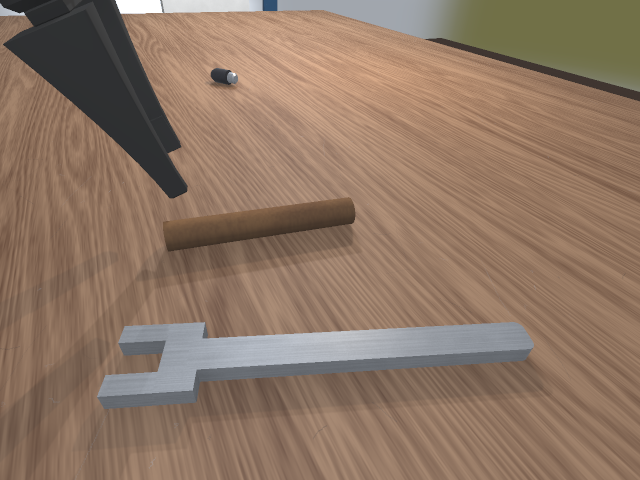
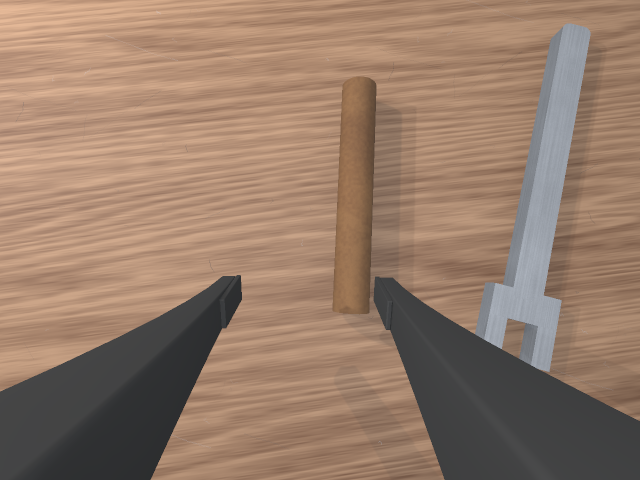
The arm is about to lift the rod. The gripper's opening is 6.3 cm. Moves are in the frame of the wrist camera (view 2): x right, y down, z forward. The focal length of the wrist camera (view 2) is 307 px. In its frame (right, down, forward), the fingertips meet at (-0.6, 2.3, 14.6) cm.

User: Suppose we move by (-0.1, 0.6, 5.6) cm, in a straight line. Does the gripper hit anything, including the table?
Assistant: Yes.
